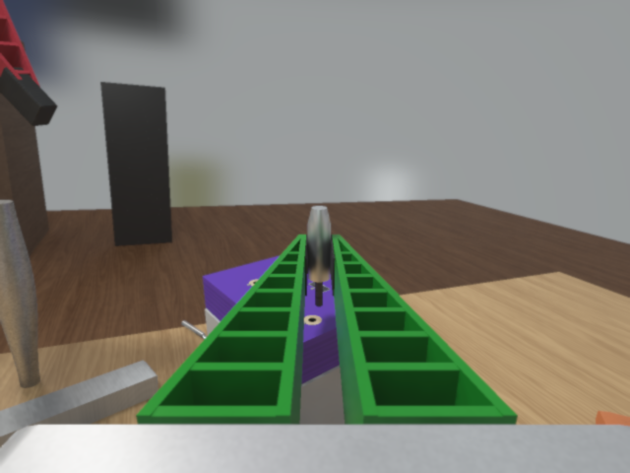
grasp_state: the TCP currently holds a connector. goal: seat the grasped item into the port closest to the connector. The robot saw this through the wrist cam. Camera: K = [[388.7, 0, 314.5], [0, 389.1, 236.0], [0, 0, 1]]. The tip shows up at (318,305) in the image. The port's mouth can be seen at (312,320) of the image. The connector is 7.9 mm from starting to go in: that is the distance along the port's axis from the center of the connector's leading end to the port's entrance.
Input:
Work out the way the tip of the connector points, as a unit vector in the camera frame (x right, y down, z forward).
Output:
[0.00, 0.95, 0.31]
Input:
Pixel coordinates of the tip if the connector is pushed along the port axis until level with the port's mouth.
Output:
(318,321)
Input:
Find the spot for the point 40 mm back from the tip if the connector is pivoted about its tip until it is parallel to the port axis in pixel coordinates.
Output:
(319,221)
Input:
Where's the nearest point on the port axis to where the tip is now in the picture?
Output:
(312,304)
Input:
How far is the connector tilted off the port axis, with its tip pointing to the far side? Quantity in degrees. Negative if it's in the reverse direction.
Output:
0
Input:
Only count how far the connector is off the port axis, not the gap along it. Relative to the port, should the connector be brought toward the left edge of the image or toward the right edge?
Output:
It should be brought toward the left edge.
